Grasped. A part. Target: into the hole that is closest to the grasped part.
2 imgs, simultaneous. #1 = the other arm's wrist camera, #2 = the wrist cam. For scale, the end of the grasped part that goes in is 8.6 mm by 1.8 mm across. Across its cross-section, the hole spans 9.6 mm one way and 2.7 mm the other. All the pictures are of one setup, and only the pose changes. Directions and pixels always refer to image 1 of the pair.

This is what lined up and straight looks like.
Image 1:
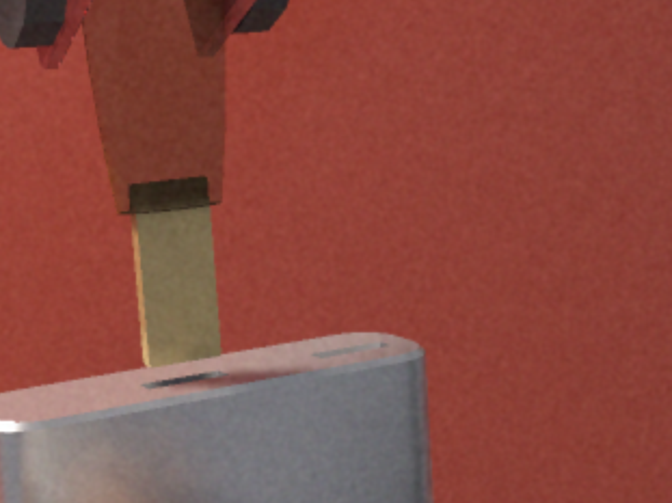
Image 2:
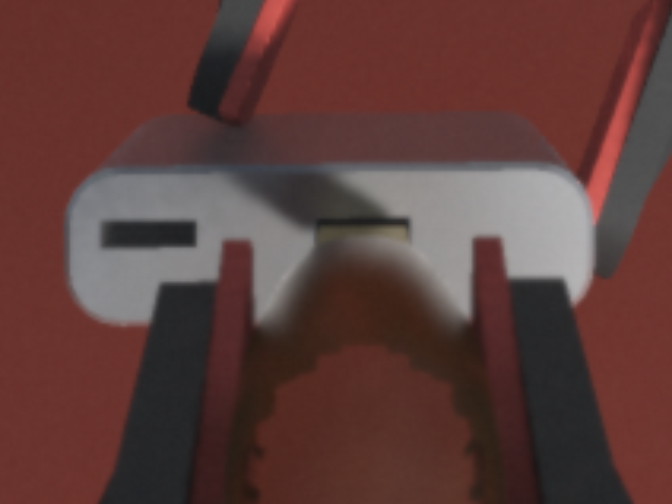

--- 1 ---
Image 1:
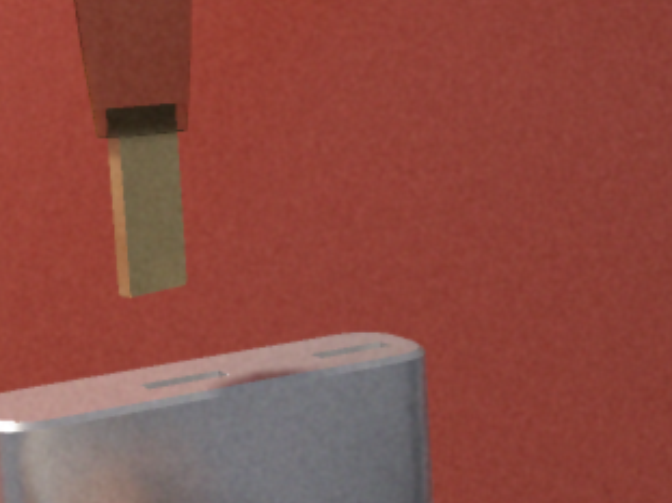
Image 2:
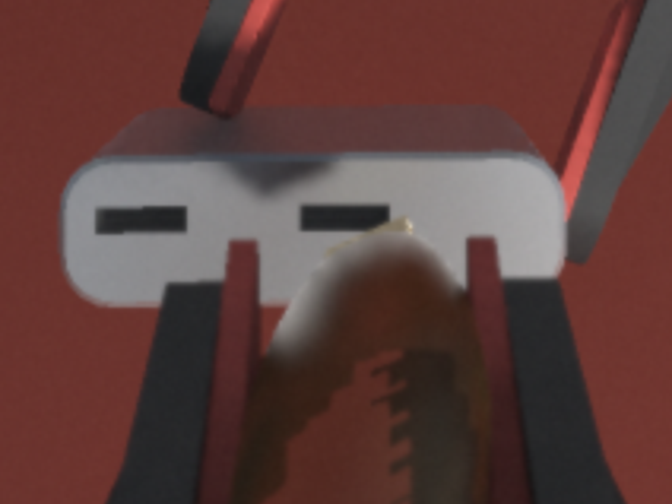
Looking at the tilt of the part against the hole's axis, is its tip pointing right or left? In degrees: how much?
1° left
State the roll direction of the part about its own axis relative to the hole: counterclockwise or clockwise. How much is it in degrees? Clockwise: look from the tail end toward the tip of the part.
23° counterclockwise
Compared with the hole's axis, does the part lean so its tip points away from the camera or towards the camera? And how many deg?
0°
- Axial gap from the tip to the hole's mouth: 10.4 mm
